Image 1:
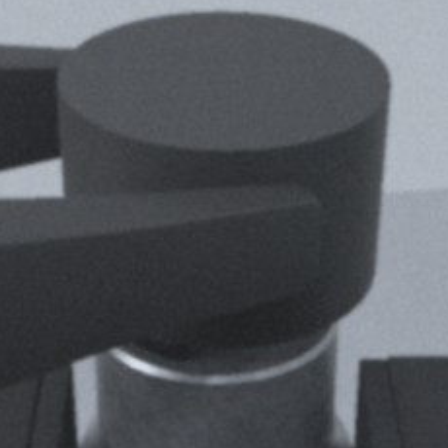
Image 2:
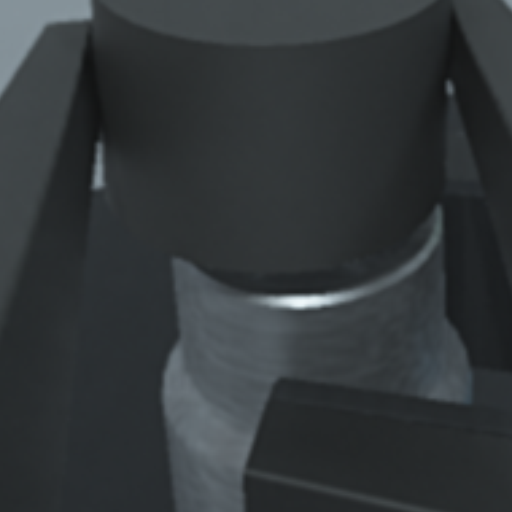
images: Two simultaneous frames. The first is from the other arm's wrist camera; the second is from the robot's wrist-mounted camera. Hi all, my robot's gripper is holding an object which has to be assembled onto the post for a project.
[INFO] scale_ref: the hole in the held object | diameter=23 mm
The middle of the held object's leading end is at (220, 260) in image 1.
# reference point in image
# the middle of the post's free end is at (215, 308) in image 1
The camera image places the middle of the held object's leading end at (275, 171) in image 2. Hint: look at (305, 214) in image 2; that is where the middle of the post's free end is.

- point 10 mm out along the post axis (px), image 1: (214, 204)
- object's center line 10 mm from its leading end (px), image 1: (222, 157)
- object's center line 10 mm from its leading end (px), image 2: (272, 55)
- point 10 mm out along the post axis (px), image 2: (297, 100)
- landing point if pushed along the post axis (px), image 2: (278, 209)
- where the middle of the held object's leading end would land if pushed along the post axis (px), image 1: (220, 294)
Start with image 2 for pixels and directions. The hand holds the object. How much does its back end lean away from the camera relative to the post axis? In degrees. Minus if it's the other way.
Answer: 0
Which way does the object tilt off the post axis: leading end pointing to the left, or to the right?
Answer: left
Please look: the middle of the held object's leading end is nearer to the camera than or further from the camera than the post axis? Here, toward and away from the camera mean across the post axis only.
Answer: further
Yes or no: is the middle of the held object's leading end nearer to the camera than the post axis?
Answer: no
